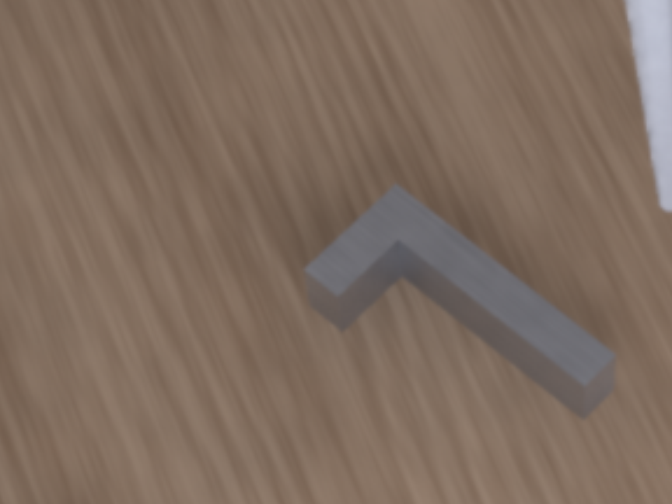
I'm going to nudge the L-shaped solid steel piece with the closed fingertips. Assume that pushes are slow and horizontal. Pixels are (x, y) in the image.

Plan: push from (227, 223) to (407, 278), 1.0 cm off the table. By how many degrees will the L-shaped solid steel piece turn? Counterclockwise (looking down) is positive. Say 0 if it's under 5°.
0
